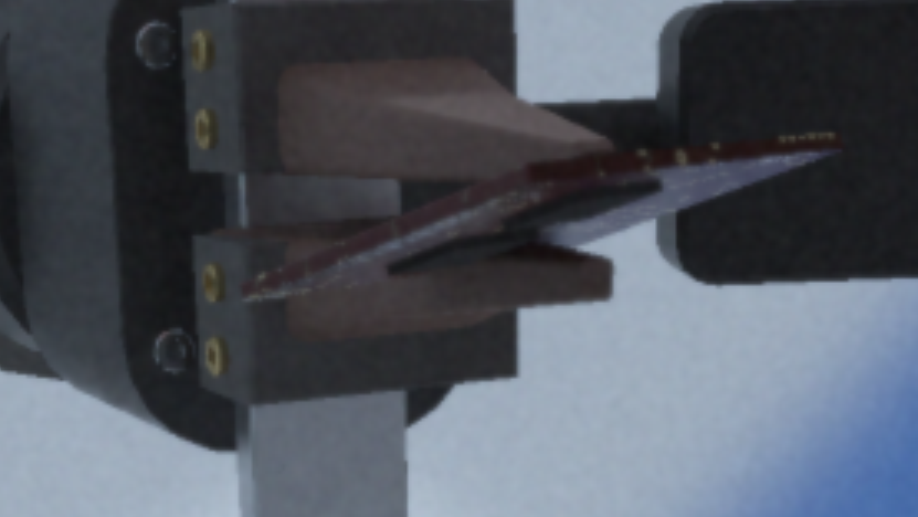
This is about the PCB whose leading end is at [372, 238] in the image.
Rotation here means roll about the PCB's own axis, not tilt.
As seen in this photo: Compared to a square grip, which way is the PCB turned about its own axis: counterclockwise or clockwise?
Counterclockwise
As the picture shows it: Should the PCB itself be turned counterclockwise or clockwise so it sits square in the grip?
Clockwise
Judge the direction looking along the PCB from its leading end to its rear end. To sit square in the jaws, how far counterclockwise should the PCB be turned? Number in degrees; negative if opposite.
-18
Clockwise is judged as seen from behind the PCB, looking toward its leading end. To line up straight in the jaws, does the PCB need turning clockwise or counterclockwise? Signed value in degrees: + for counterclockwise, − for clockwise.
18
